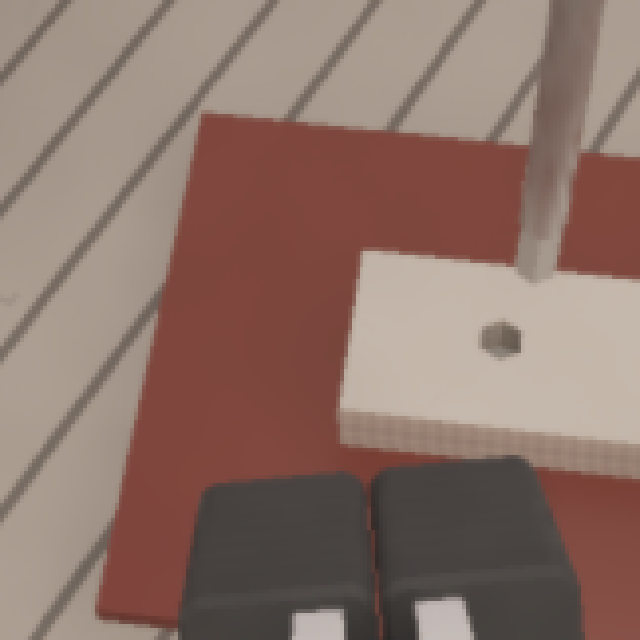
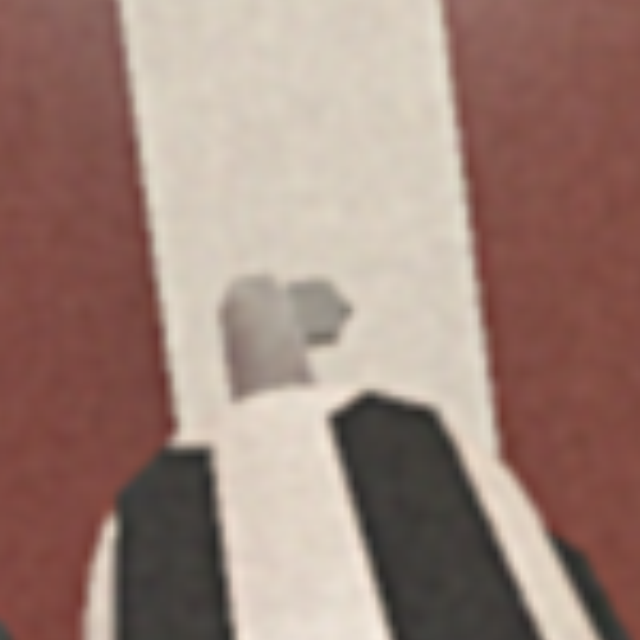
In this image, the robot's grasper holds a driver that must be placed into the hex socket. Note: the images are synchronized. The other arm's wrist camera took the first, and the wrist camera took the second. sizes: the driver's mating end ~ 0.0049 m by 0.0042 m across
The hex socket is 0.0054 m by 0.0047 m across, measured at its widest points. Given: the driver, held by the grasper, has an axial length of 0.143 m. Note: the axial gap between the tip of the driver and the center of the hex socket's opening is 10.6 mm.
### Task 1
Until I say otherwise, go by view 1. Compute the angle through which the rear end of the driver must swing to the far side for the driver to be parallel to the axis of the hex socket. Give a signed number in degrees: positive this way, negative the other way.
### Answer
+2

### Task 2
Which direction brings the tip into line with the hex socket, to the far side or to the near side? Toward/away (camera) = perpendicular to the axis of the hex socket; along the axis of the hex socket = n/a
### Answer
Near side

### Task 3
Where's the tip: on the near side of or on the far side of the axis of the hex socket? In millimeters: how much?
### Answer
3.6 mm to the far side

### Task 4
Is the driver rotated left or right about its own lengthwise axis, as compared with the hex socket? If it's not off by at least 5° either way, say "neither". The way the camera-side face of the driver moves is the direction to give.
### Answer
neither

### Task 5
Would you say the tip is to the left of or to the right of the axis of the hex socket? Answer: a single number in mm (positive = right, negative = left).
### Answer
+2.6

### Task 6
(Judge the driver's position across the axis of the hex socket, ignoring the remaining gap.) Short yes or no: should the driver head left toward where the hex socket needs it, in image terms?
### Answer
Yes
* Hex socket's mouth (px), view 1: [501, 339]
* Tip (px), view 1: [535, 266]
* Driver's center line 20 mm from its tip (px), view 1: [551, 167]
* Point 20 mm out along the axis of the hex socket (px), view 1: [514, 243]
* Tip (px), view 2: [254, 306]
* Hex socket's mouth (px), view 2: [312, 313]
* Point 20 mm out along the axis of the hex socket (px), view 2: [314, 365]
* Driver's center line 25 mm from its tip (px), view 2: [269, 372]
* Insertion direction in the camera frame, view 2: [0.00, -0.14, 0.99]
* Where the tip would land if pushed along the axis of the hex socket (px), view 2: [255, 281]
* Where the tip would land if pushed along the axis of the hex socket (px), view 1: [527, 316]
